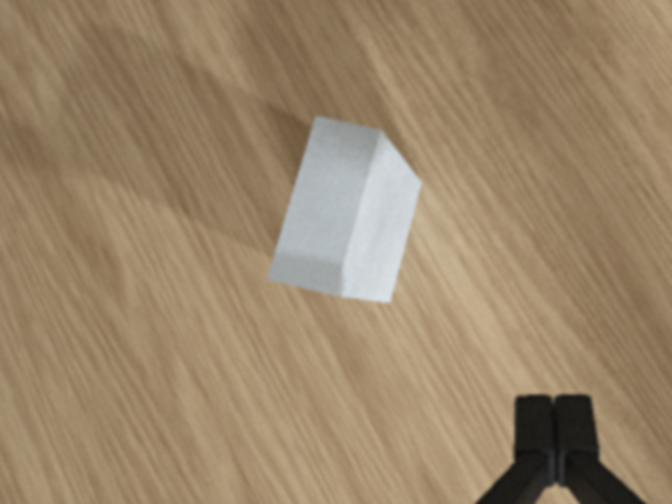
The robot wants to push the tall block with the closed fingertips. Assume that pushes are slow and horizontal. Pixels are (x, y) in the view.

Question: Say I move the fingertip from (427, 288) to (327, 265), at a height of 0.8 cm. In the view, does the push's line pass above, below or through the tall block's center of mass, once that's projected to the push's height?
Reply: Below it

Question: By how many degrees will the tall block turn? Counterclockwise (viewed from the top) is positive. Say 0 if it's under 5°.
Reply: -54
